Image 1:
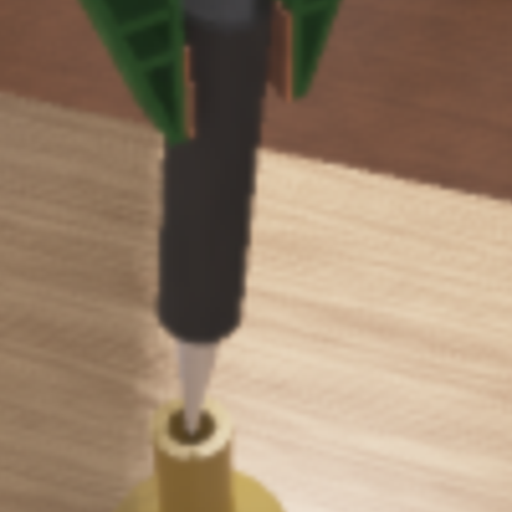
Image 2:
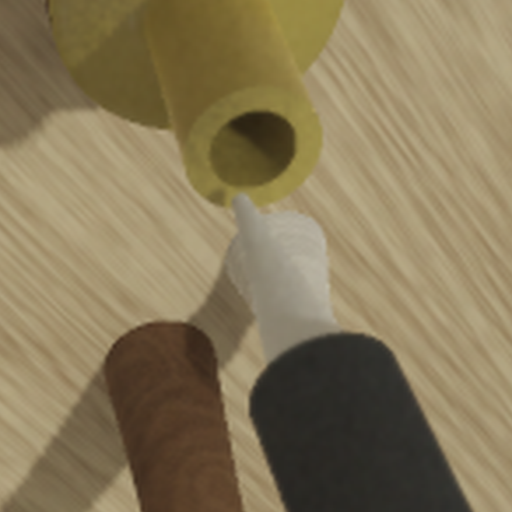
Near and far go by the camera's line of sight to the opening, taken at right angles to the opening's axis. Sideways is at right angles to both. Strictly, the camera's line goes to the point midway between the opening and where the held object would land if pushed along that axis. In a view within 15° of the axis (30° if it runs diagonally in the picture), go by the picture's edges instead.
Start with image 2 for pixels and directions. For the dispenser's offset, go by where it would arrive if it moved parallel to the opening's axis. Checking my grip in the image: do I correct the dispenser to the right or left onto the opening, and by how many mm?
Right, 3 mm
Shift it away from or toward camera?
Toward
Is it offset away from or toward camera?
Away
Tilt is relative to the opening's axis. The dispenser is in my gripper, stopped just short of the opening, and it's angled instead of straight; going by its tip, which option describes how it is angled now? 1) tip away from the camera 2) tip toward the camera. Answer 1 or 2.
2
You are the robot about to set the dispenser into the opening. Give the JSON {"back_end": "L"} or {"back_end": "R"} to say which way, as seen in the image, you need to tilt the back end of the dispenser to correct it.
{"back_end": "L"}
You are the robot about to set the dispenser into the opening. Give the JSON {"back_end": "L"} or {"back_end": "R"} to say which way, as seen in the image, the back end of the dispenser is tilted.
{"back_end": "R"}
